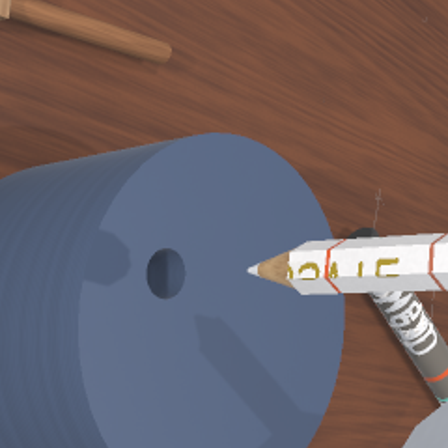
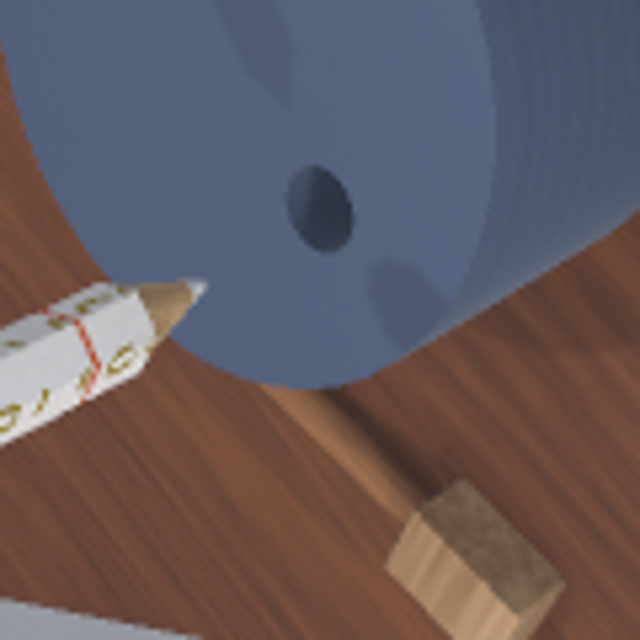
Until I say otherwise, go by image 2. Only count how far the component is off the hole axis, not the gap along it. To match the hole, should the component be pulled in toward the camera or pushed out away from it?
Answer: Pushed out
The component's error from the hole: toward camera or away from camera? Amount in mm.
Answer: Toward camera, 3.2 mm.
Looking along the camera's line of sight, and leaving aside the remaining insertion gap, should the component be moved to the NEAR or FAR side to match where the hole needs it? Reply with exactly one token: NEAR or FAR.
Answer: FAR
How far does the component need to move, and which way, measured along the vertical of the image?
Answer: 1.4 mm toward the top
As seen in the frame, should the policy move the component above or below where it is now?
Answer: Above
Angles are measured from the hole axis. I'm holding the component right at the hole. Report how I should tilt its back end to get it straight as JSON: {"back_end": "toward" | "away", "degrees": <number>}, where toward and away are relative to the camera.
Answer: {"back_end": "away", "degrees": 6}
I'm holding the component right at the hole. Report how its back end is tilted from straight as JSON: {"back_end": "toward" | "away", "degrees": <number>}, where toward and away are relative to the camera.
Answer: {"back_end": "toward", "degrees": 6}
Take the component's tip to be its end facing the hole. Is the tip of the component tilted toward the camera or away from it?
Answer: away
